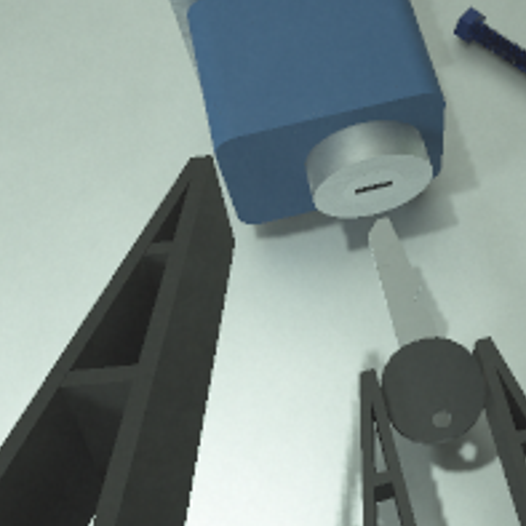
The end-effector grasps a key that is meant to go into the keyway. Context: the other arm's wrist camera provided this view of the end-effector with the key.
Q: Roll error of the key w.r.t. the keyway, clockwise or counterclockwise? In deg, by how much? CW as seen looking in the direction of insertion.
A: Can't tell exactly from this view: probably between 17° clockwise and 16° counterclockwise. A closer look or another angle would help.
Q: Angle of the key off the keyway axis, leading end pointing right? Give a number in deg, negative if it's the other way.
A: 0
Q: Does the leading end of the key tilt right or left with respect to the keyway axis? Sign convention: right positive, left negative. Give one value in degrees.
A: 0
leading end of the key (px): (383, 220)
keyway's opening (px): (373, 187)
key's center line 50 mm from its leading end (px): (445, 432)
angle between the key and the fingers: 0°
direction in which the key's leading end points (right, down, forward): [-0.28, -0.83, 0.48]
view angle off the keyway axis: 63°
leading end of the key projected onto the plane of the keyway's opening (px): (373, 187)
